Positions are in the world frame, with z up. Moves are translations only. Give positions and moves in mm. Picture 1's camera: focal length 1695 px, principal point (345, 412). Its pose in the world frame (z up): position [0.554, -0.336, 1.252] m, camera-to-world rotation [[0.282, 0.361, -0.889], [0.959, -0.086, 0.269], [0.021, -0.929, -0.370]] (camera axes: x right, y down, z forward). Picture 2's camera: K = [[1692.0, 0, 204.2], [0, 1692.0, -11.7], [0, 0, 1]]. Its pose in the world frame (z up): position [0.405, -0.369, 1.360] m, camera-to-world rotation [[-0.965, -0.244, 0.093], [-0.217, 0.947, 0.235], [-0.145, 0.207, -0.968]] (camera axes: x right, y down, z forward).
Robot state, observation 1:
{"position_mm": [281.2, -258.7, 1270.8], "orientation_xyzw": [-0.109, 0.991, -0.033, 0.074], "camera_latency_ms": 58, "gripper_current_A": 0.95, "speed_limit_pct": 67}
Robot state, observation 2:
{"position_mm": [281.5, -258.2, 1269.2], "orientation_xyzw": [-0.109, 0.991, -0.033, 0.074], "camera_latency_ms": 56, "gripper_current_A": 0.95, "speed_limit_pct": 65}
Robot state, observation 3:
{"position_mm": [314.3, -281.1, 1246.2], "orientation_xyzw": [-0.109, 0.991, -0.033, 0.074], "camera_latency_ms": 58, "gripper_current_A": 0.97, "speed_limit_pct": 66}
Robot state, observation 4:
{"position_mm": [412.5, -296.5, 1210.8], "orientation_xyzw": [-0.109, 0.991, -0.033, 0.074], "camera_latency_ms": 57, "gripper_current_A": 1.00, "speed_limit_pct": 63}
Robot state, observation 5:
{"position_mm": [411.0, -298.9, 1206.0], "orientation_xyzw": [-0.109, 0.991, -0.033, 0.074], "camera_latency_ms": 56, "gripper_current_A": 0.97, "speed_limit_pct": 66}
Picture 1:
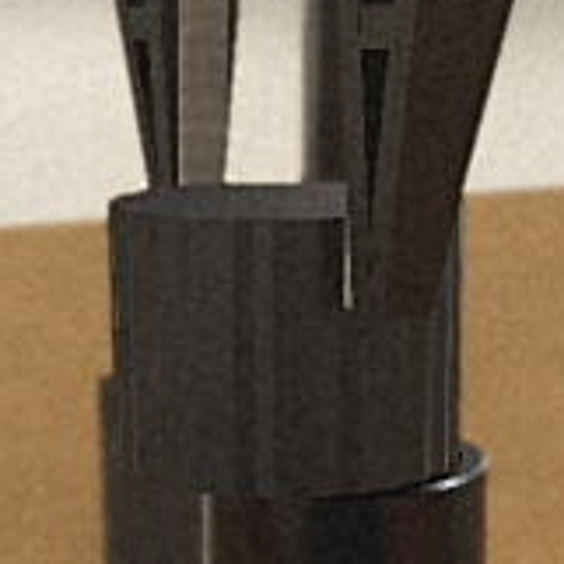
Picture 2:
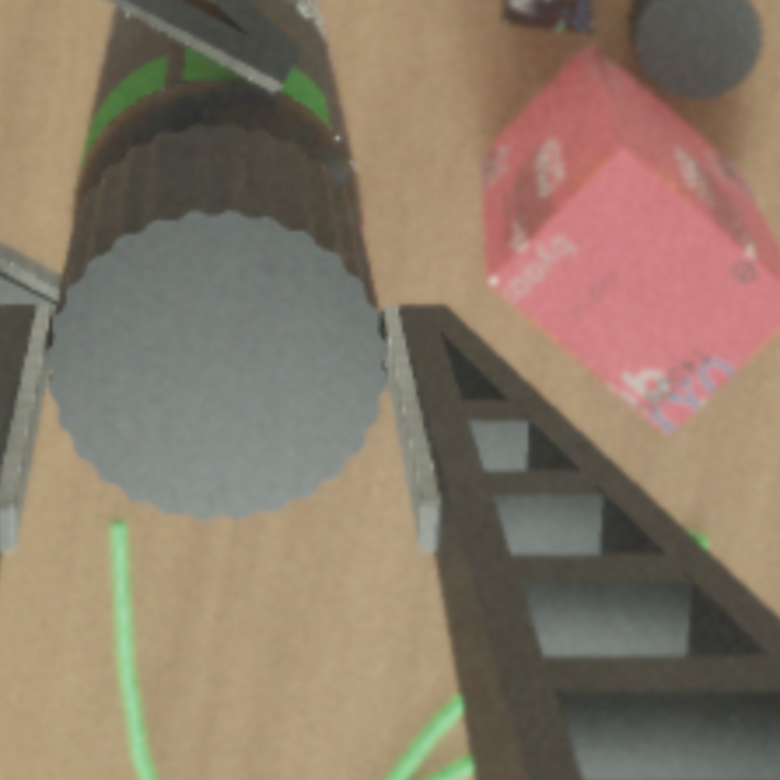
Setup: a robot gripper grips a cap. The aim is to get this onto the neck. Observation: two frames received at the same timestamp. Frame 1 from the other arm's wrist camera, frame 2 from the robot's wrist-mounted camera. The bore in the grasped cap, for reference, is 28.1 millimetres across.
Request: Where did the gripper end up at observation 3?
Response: [314.3, -281.1, 1246.2]
